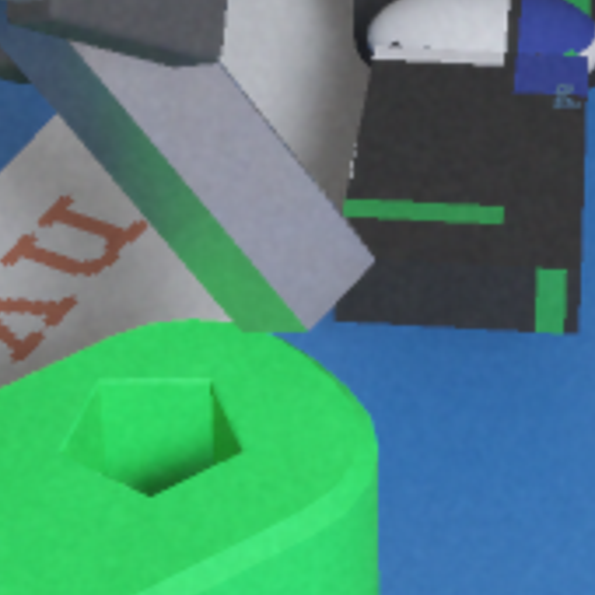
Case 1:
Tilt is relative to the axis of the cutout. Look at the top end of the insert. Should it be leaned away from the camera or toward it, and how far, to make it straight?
Toward the camera, 5 degrees

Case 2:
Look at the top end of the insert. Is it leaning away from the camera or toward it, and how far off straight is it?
Away from the camera, 5 degrees

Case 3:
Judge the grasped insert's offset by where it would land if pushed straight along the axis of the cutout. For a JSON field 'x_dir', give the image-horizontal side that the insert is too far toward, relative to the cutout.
right

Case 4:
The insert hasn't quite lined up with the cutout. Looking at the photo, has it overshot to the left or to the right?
It has overshot to the right.

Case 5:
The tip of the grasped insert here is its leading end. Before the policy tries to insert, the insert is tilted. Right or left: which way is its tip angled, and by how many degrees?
Right, 33 degrees

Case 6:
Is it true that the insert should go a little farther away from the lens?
No

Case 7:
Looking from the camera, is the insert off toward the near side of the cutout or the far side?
Far side
